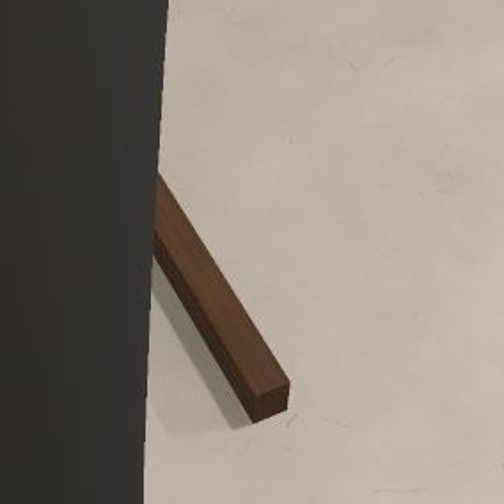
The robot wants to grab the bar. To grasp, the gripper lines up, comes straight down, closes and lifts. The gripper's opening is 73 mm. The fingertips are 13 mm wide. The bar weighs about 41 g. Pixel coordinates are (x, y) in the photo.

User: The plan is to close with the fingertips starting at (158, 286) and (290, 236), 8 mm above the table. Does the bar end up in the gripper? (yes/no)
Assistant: yes
